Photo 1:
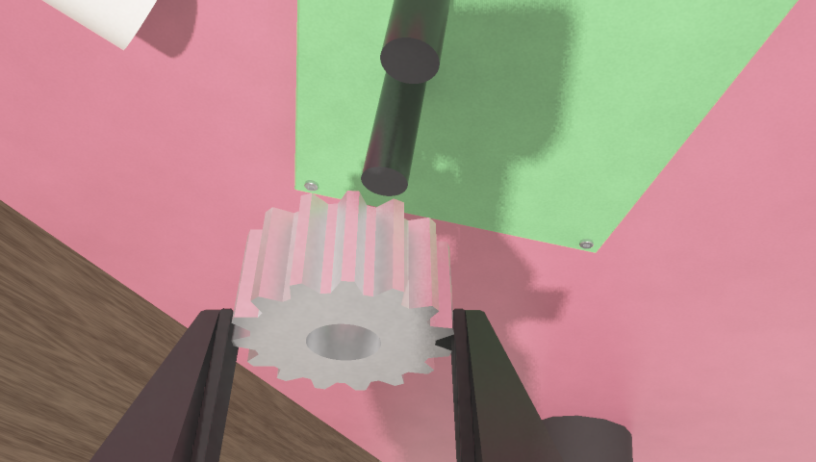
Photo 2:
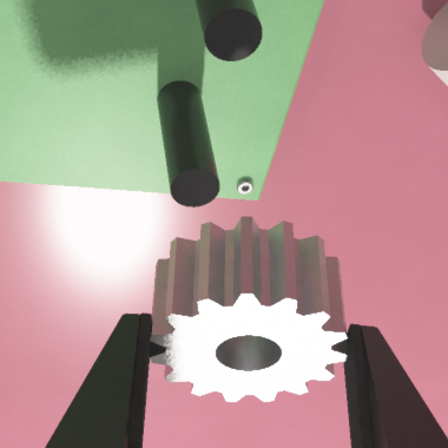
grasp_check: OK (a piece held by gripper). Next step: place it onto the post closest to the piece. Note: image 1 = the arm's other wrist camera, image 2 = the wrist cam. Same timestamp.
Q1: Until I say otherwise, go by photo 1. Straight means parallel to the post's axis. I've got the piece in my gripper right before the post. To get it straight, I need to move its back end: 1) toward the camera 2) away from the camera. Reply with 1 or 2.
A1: 2
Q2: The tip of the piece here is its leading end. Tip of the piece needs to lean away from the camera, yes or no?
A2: No
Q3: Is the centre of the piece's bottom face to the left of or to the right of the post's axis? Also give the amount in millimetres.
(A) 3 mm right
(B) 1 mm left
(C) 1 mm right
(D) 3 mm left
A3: D
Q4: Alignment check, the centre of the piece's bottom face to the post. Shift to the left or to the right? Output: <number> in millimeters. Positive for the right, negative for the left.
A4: 3
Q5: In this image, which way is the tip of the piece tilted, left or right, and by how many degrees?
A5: Left, 8 degrees
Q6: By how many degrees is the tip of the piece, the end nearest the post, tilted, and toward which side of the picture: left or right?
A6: 8° to the left
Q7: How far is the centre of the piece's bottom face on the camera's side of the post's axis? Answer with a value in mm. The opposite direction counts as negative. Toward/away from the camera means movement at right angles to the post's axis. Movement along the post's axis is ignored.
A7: -10
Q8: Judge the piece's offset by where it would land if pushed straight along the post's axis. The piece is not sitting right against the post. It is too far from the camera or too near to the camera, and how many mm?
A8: Too far from the camera, by 10 mm.
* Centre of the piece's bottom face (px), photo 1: (348,257)
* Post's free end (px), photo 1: (409,61)
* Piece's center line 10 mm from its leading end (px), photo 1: (345,312)
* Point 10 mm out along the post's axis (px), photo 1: (401,103)
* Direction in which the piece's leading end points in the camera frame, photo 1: [-0.01, -0.79, 0.62]
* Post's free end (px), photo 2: (195,188)
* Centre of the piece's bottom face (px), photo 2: (248,279)
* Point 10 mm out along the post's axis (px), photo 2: (201,221)
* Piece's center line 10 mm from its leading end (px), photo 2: (248,327)
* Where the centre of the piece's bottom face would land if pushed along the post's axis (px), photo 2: (219,151)
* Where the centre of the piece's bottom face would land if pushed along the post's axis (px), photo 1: (385,98)
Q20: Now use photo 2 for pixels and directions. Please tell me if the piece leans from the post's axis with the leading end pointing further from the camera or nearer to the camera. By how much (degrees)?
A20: 3° nearer
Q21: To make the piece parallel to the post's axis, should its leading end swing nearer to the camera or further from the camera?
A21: Further
